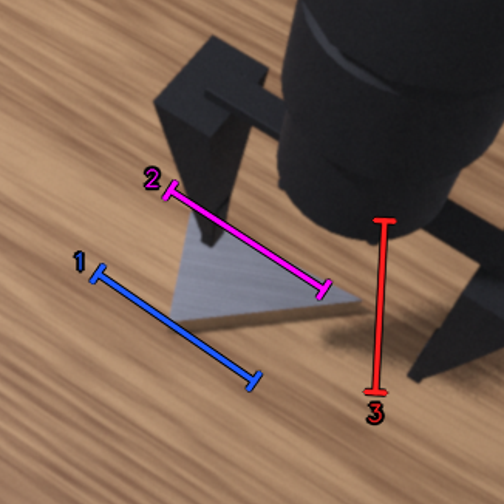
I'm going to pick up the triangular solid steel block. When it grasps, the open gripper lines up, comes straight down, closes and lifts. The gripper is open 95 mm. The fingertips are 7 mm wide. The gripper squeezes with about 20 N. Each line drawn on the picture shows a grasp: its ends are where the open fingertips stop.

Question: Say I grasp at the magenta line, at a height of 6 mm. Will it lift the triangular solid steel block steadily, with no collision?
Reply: No.
